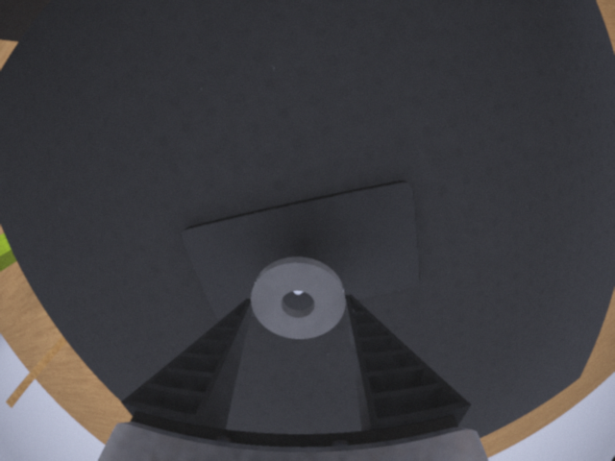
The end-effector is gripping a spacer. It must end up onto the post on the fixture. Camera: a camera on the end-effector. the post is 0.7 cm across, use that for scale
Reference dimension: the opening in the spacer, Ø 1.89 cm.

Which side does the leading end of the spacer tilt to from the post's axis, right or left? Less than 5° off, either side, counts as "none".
none
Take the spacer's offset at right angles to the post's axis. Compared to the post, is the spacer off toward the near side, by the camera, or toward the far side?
Toward the far side, 4 mm.
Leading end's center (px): (298, 297)
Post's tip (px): (298, 290)
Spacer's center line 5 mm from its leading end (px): (298, 302)
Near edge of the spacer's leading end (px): (302, 256)
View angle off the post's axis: 33°
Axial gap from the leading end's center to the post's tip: 0.2 cm
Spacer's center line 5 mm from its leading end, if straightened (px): (298, 302)
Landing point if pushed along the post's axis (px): (298, 295)
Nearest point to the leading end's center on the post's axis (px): (297, 292)
